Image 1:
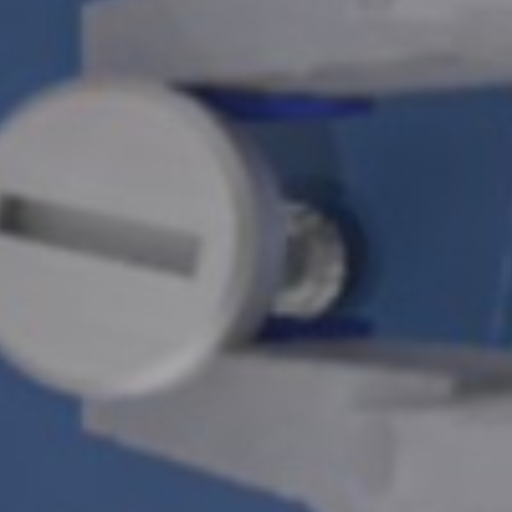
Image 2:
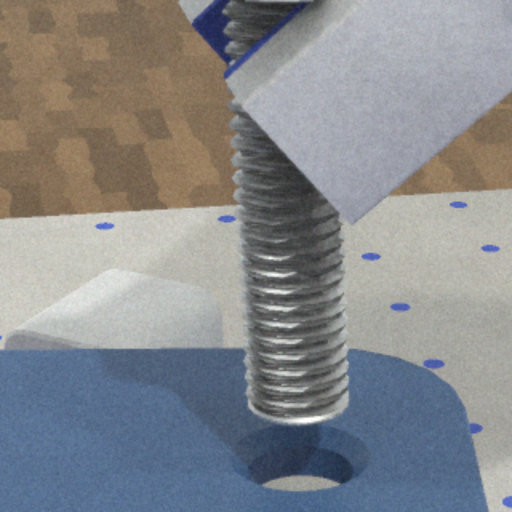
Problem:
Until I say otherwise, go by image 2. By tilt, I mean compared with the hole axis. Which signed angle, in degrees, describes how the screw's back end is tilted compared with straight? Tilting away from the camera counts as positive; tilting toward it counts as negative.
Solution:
+2°

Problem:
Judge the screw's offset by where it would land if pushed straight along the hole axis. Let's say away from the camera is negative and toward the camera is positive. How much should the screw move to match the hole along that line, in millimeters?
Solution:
-1.0 mm
